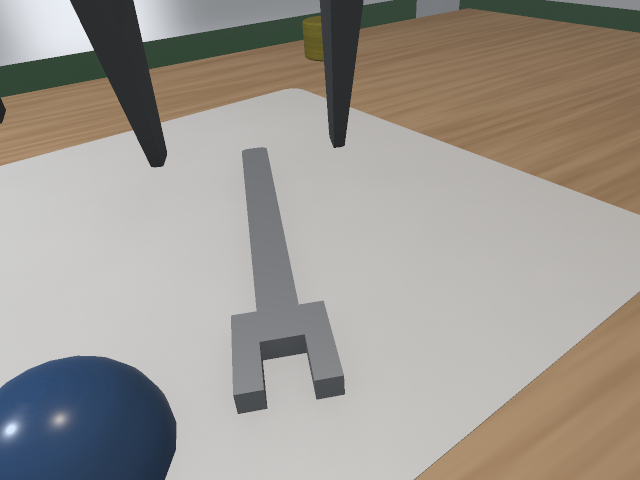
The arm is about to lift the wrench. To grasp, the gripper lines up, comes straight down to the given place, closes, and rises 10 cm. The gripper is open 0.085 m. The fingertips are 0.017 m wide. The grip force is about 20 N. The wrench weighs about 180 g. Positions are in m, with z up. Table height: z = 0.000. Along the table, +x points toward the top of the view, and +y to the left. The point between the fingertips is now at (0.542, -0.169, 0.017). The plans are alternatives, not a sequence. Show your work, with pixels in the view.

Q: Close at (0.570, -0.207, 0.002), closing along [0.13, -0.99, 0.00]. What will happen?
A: Open fingertips: (251, 160) and (397, 144)
Their height above the table: 0.002 m
Way in: a finger hits the wrench at (250, 148).
Answer: A finger hits the wrench on the way in.

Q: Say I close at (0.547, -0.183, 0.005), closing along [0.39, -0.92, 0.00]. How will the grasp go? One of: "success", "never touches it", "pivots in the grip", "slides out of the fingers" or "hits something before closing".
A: Open fingertips: (202, 186) and (352, 151)
Their height above the table: 0.005 m
Way in: clear.
The fingers overlap it by 0.004 m from their tips.
Width at the pads: 0.020 m
Once gripped, the pads press on it head-on.
Weight: about 180 g
Center of mass: (268, 244), 0.067 m horizontally from the middle of where it's gripped
The pads can hold that.
Answer: success

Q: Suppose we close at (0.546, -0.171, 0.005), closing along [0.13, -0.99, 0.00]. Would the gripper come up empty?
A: Open fingertips: (177, 179) and (337, 161)
Their height above the table: 0.005 m
Way in: clear.
The fingers overlap it by 0.003 m from their tips.
Width at the pads: 0.014 m
Once gripped, the pads press on it head-on.
Weight: about 180 g
Center of mass: (268, 244), 0.070 m horizontally from the middle of where it's gripped
The pads can hold that.
Answer: No

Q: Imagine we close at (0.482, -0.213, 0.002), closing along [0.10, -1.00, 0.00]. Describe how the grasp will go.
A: Open fingertips: (240, 247) and (439, 226)
Their height above the table: 0.002 m
Way in: clear.
The fingers overlap it by 0.006 m from their tips.
Width at the pads: 0.013 m
Once gripped, the pads press on it head-on.
Weight: about 180 g
Center of mass: (268, 244), 0.003 m horizontally from the middle of where it's gripped
The pads can hold that.
Answer: It's held firmly, and lifts cleanly.

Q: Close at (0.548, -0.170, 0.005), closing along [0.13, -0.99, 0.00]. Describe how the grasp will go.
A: Open fingertips: (177, 177) and (335, 159)
Their height above the table: 0.005 m
Way in: clear.
The fingers overlap it by 0.003 m from their tips.
Width at the pads: 0.014 m
Once gripped, the pads press on it head-on.
Weight: about 180 g
Center of mass: (268, 244), 0.073 m horizontally from the middle of where it's gripped
The pads can hold that.
Answer: It's held firmly, and lifts cleanly.
